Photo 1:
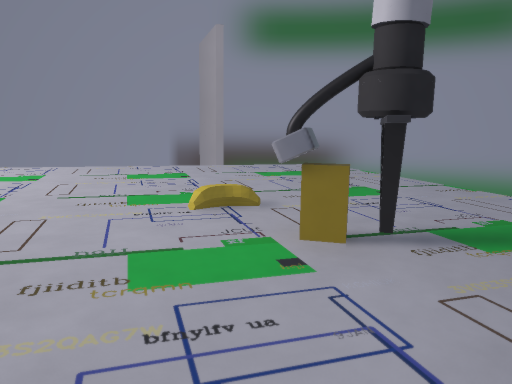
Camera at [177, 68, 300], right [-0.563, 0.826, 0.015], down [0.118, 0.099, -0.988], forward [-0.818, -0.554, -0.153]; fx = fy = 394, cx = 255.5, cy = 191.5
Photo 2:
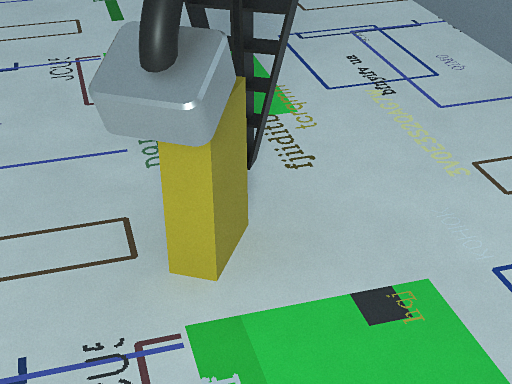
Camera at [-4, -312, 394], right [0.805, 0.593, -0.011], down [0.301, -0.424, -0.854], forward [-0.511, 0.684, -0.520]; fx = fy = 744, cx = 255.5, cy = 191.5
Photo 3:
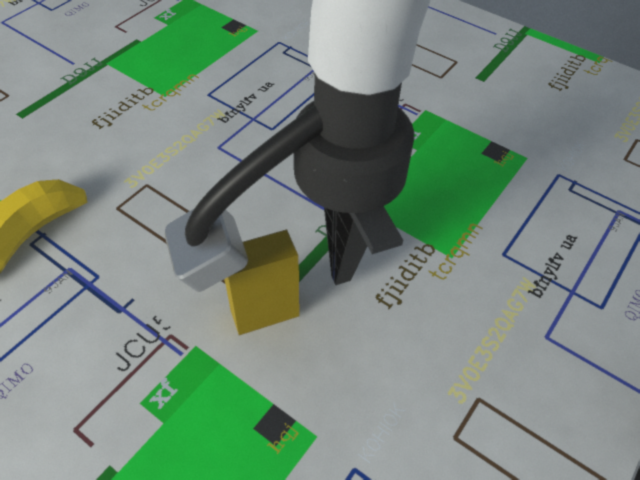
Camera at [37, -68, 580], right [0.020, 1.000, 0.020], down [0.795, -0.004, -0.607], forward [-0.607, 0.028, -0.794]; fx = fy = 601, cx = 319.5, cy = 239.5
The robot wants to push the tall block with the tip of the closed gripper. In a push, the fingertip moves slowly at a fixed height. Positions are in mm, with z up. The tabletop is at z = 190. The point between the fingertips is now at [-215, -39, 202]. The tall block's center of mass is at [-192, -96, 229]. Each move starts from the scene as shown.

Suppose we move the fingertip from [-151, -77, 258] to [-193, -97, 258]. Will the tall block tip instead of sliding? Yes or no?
Yes

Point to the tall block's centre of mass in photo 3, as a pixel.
[261, 284]

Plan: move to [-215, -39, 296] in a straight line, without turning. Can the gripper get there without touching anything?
Yes

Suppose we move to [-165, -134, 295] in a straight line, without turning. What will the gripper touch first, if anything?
The tall block

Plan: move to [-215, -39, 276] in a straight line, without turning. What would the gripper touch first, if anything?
Nothing

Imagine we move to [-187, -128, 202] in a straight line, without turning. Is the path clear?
No.

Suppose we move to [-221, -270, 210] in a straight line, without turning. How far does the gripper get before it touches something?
About 33 mm
